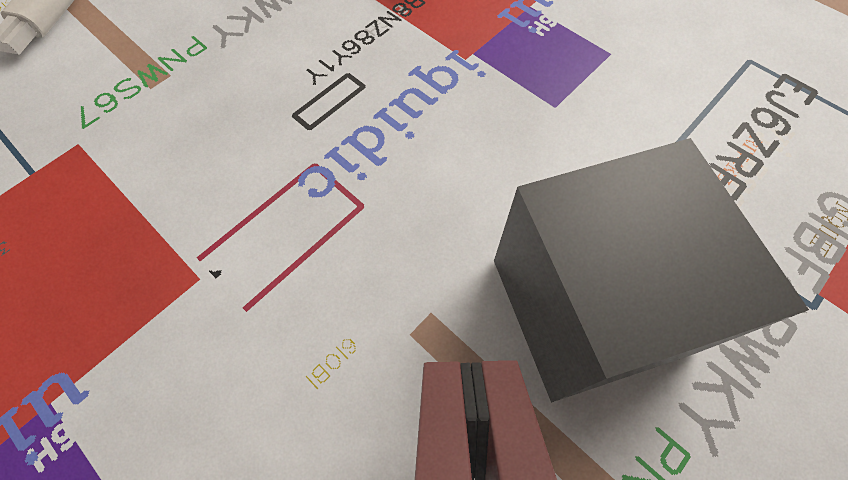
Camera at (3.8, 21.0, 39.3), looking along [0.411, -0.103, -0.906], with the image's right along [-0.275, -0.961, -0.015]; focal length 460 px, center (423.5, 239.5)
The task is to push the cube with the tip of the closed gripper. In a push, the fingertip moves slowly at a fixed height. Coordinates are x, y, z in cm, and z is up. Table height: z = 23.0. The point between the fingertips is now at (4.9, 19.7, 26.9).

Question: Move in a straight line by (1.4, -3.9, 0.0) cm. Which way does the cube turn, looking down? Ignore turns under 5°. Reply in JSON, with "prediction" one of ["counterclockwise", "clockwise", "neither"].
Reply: {"prediction": "neither"}
